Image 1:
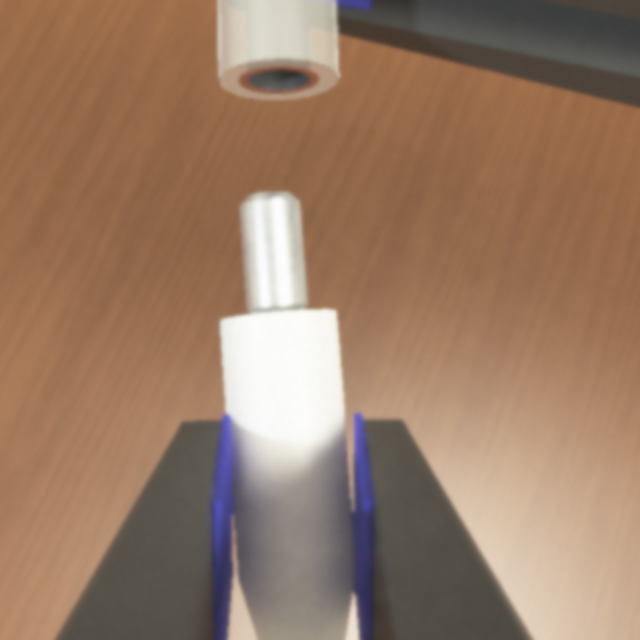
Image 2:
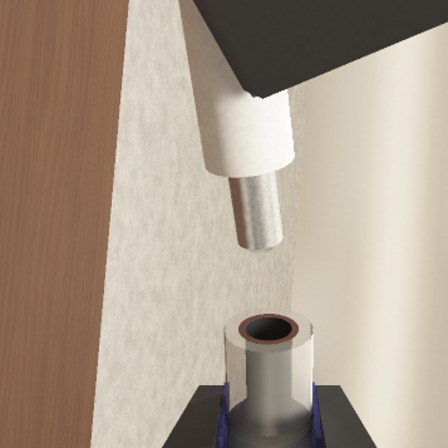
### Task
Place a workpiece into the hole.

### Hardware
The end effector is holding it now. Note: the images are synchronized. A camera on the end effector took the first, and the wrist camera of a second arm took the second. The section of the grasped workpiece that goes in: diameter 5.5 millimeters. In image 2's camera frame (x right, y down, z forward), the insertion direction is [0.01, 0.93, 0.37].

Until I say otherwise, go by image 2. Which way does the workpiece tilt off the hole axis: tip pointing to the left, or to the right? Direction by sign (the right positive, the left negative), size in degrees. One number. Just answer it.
6

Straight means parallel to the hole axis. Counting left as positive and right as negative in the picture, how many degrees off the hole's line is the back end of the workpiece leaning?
6°
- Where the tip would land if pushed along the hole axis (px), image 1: (266, 83)
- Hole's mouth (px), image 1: (278, 80)
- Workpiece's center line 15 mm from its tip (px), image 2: (245, 127)
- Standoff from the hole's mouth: 11 mm
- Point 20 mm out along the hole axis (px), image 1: (284, 292)
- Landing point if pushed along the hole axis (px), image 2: (262, 324)

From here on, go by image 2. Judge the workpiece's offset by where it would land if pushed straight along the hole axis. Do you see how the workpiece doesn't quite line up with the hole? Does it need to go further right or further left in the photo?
It needs to go further right.

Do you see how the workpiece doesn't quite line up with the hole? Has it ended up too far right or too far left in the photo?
It's ended up too far left.
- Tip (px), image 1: (269, 195)

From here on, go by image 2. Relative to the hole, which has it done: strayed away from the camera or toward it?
away

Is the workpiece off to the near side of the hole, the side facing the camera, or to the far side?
far
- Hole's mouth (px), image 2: (268, 328)

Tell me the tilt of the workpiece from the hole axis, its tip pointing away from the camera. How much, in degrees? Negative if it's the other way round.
3
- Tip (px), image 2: (261, 245)
